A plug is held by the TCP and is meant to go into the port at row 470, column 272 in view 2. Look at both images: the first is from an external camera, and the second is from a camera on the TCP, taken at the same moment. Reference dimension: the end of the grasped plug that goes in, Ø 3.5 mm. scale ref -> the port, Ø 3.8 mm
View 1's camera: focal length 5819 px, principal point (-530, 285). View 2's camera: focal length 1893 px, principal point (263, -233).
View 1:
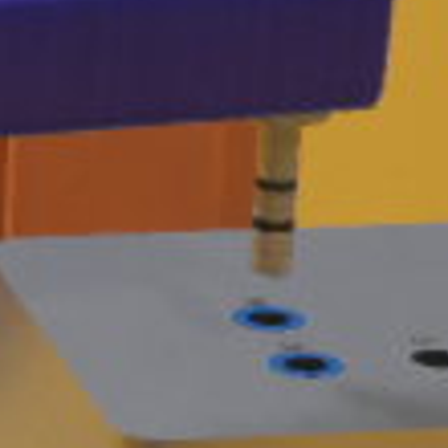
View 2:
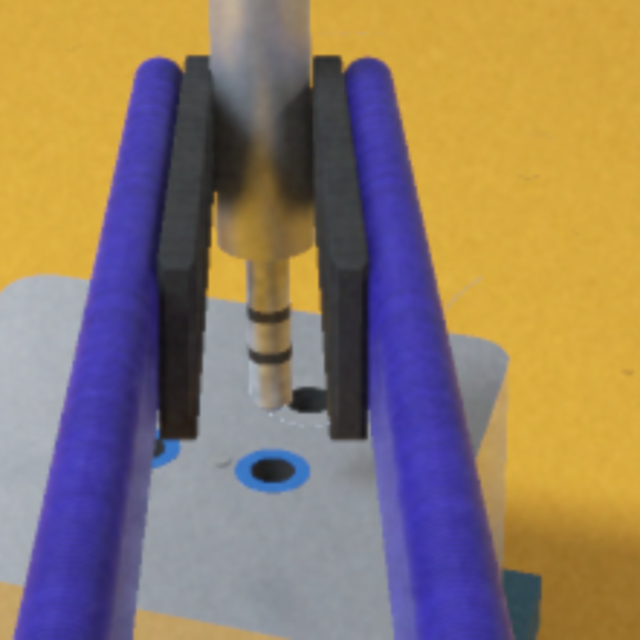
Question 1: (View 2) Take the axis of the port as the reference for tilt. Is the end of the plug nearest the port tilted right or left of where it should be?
right
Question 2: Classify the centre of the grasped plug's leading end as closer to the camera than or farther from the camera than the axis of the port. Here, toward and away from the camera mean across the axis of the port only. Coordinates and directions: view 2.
closer
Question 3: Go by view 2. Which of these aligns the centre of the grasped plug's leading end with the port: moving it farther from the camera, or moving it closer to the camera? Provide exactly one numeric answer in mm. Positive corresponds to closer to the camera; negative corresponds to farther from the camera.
-4.1
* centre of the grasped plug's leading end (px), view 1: (269, 275)
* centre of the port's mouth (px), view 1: (306, 364)
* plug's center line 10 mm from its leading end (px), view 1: (278, 160)
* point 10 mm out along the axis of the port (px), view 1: (313, 252)
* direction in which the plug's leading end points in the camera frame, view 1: [-0.03, 0.96, 0.29]
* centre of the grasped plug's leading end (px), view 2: (271, 403)
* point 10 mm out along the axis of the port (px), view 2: (272, 361)
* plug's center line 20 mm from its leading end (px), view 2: (264, 167)
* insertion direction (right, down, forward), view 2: [0.00, 0.98, 0.20]
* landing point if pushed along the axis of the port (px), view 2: (271, 499)
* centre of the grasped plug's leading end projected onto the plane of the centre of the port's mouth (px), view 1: (263, 371)
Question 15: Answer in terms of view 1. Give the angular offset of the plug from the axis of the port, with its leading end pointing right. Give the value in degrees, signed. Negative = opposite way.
-0.5
